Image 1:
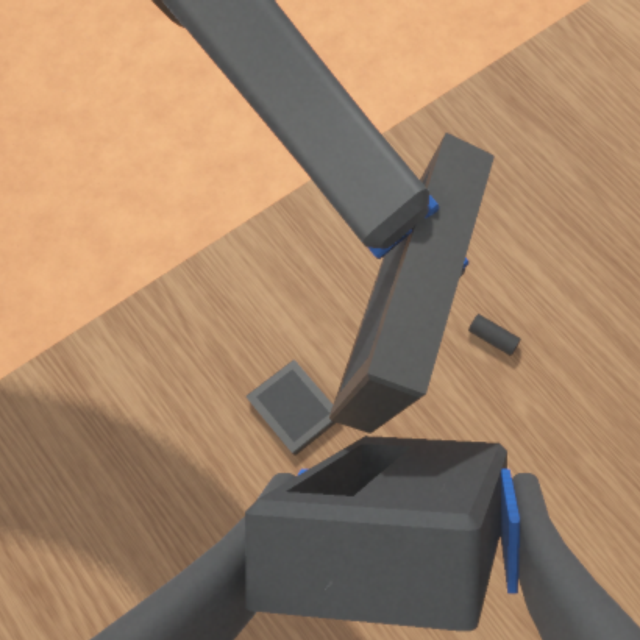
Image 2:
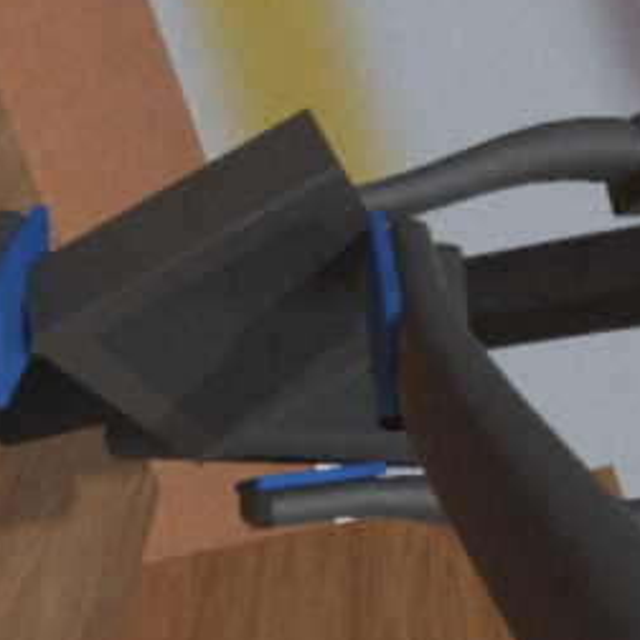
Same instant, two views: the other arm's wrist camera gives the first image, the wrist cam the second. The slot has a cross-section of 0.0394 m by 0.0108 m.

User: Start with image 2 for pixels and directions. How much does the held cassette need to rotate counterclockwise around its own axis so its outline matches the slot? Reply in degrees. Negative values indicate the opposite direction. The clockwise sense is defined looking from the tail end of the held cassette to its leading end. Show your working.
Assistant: Across its leading end, its midline runs from (194, 434) to (415, 308)
Matched to the slot, that would run from (188, 380) to (430, 361)
So it's rolled about 26° counterclockwise
=> -26
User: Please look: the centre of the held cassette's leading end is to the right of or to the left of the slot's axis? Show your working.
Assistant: Leading end at (305, 371), slot at (310, 391)
Gap along the axis ≈ 9.8 mm
Pushed straight in, it lands at (296, 381)
Its miss has a component of 14.4 px left
Scale that way ≈ 6.4 px/mm
Offset = 14.4 / 6.4 = 2.2 mm
=> left
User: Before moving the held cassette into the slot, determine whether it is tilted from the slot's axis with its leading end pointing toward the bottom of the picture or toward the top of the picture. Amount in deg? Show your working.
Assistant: Leading end at (305, 371)
30 mm back along its center line: (233, 289)
If it were straight, that would be at (341, 328)
The difference has a component of 42.5 px toward the top of the picture
At about 8.25 px/mm, that's 42.5 / 8.25 = 5.2 mm
Its tail end leans asin(5.2 / 30) = 10° that way, so its leading end points toward the bottom of the picture
=> 10° down
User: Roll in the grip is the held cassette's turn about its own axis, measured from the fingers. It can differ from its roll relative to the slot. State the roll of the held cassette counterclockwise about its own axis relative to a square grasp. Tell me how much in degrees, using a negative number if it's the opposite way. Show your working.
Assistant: Across its leading end, its midline runs from (194, 434) to (415, 308)
Square in the fingers, that would run from (188, 381) to (430, 359)
So it's rolled about 25° counterclockwise
=> 25
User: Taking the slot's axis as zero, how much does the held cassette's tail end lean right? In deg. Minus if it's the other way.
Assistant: -26
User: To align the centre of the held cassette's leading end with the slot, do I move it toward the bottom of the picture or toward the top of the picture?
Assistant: down
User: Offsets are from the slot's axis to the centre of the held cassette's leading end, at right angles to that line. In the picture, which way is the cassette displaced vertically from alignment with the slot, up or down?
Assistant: Up
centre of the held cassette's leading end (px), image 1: (369, 410)
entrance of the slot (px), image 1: (358, 465)
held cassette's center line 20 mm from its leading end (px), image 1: (399, 315)
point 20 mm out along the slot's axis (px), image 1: (359, 355)
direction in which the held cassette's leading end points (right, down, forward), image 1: [-0.25, 0.91, -0.33]
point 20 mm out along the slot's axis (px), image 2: (332, 368)
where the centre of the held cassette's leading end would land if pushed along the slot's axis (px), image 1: (368, 463)
